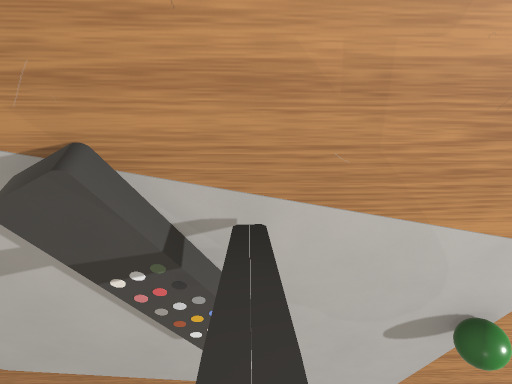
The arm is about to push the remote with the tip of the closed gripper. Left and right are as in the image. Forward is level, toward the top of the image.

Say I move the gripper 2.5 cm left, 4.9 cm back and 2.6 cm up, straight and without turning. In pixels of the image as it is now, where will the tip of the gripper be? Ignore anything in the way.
(201, 334)

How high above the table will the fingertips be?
3.2 cm

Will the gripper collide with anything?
No
